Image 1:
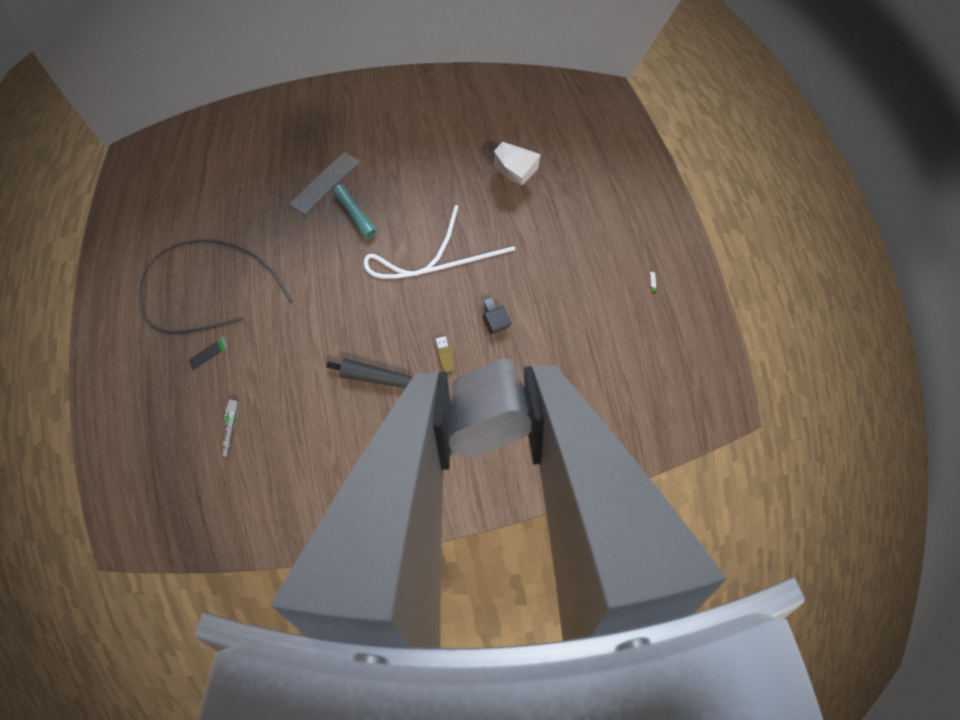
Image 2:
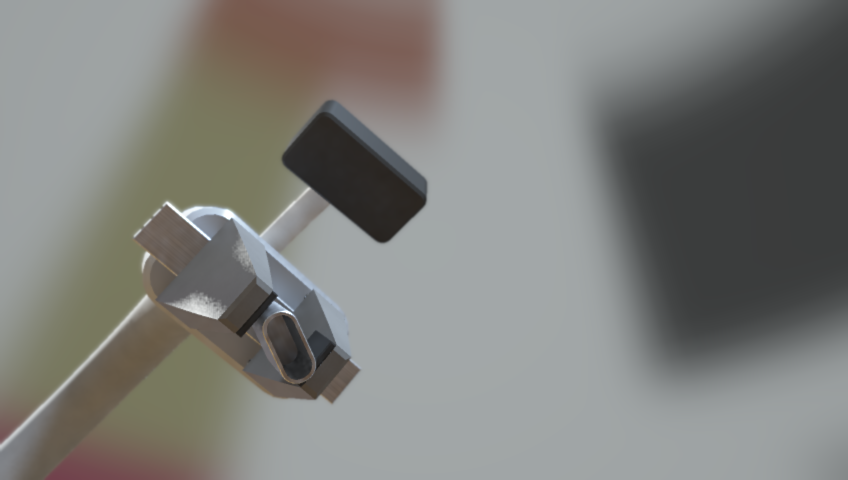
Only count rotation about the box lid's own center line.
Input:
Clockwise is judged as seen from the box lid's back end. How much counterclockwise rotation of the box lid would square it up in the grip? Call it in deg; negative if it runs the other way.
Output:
-23.7
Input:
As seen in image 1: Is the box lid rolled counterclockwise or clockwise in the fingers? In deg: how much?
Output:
23.7° counterclockwise
